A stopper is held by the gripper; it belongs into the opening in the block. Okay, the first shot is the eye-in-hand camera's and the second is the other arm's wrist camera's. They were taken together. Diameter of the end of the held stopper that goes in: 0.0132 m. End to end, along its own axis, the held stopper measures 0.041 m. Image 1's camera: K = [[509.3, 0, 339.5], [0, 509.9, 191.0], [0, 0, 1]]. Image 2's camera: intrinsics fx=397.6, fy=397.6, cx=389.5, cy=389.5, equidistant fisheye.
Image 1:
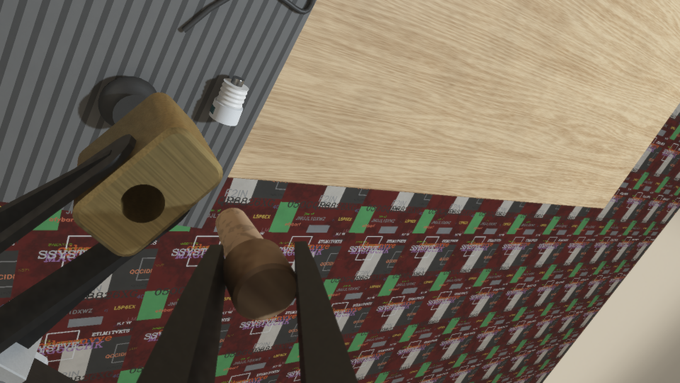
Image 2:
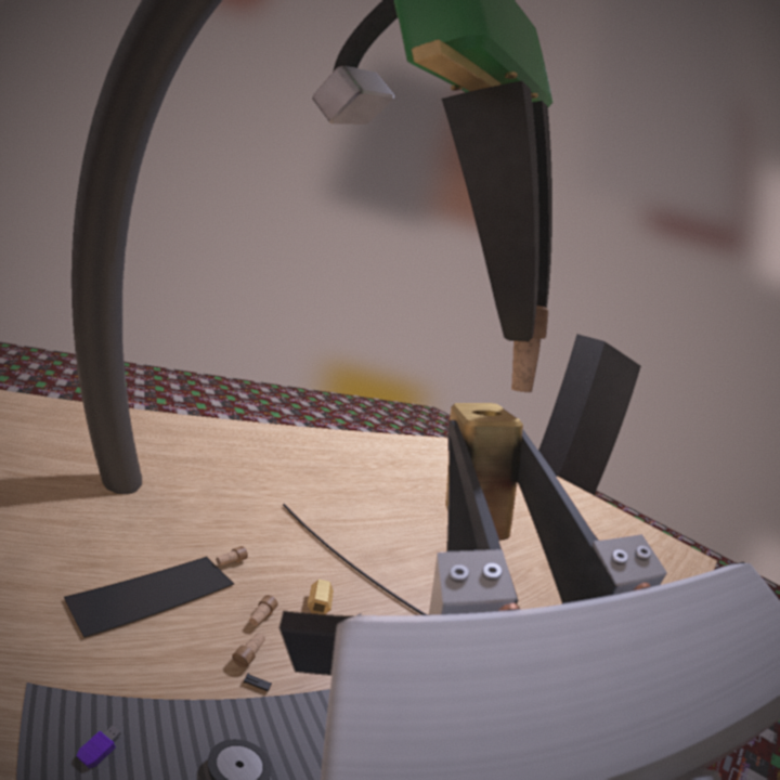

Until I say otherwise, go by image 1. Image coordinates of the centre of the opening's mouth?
(143, 203)
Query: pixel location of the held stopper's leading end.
(231, 221)
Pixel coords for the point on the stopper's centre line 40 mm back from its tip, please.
(266, 291)
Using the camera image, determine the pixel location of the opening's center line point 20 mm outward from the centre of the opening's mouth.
(148, 231)
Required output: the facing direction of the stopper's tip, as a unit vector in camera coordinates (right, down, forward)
[-0.41, -0.43, 0.81]
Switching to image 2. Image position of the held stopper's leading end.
(521, 390)
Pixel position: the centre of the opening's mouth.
(486, 412)
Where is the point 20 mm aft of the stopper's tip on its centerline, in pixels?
(526, 349)
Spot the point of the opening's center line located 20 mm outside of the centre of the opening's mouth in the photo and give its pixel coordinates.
(489, 367)
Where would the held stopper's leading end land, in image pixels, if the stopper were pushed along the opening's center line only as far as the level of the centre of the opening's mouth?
(520, 406)
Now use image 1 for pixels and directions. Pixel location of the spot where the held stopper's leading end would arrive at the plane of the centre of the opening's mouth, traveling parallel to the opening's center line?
(226, 212)
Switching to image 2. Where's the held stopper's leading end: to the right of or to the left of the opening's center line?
Right
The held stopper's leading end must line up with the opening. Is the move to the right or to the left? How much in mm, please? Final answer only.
Left, 16 mm
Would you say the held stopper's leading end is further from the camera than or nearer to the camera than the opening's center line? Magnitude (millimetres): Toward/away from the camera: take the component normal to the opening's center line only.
Further, 22 mm
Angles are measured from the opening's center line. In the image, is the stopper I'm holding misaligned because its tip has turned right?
No
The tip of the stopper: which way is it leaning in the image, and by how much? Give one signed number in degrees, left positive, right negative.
4°
